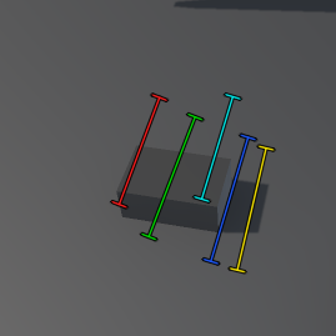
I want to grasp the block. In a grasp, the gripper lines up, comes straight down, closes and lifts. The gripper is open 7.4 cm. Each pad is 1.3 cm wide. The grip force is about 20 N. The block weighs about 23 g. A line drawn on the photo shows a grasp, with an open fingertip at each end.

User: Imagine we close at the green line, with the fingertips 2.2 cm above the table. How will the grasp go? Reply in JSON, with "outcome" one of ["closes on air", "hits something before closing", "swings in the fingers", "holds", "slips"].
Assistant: {"outcome": "closes on air"}
